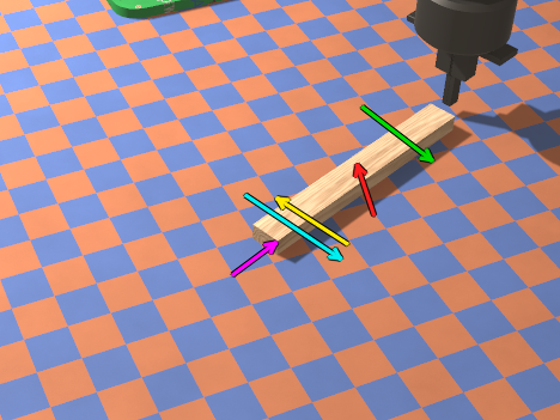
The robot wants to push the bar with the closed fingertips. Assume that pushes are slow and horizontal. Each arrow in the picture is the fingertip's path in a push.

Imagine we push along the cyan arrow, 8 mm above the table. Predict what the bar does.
It slides, and turns counterclockwise by about 30° (seen from above).

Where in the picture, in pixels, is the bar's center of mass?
[358, 174]

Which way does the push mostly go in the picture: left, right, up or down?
right

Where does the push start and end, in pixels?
From [246, 195] to [340, 258]
